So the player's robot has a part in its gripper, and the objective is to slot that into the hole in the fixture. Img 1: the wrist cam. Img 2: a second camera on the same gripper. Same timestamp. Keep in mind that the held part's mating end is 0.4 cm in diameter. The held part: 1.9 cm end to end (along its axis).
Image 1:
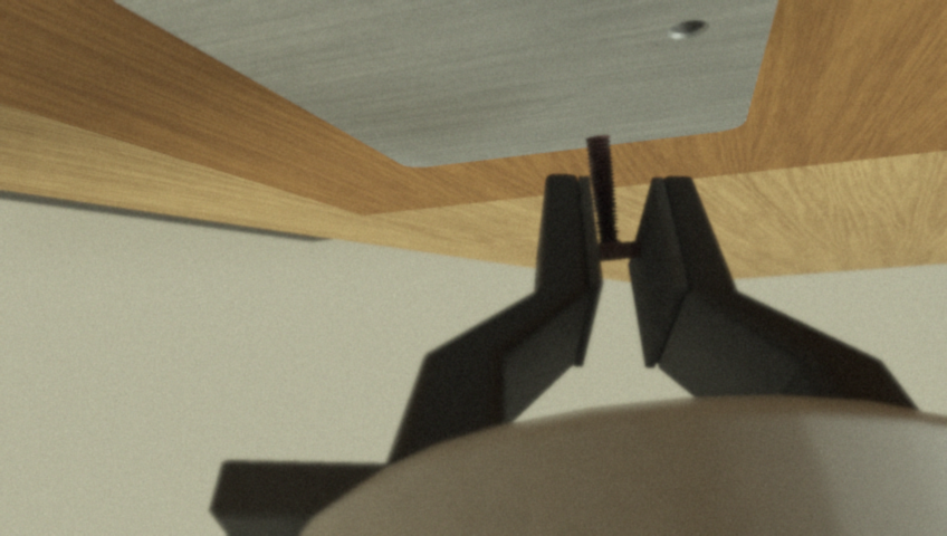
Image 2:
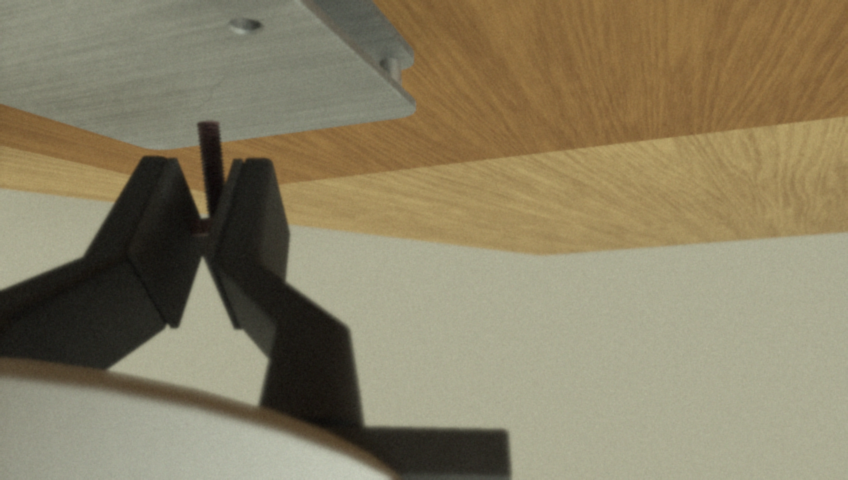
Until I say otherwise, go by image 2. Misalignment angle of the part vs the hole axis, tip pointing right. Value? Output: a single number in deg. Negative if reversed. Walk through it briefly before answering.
Tip at (208, 122)
10 mm back along its center line: (214, 179)
If it were straight, that would be at (208, 179)
The difference has a component of 5.8 px right
At about 6.08 px/mm, that's 5.8 / 6.08 = 1.0 mm
Its rear end leans asin(1.0 / 10) = 6° that way, so its tip points left
=> -6
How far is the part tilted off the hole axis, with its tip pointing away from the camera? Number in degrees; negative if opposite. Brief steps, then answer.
Tip at (208, 122)
10 mm back along its center line: (214, 179)
If it were straight, that would be at (208, 179)
The difference has a component of 0.9 px away from the camera
At about 1.17 px/mm, that's 0.9 / 1.17 = 0.8 mm
Its rear end leans asin(0.8 / 10) = 5° that way, so its tip points toward the camera
=> -5
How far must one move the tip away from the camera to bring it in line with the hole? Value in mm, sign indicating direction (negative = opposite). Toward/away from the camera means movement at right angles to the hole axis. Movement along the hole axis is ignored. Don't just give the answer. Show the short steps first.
Image 2: tip at (208, 122), hole at (245, 26)
Image 1: tip at (597, 137), hole at (687, 29)
Let g be the gap along the axis, d the offset away from image 2's camera, and s the offset to the right in image 2
s ≈ -5.9 mm
In image 2 it looks 16.5 mm out along the axis: 0.91 g + 0.42 d + 0.01 s = 16.5
In image 1 it looks -14.5 mm across the axis (right is positive): -0.6 d + 0.8 s = -14.5
Solving: g = 10.7 mm, d = 16.3 mm
=> -16.3
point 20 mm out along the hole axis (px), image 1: (698, 171)
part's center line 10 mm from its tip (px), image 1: (604, 200)
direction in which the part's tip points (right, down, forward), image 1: [-0.11, -0.99, 0.00]
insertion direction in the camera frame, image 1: [-0.04, -0.99, 0.10]
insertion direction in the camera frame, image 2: [-0.04, -0.99, 0.10]
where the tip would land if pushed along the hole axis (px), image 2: (208, 63)
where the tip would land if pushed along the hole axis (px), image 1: (593, 71)
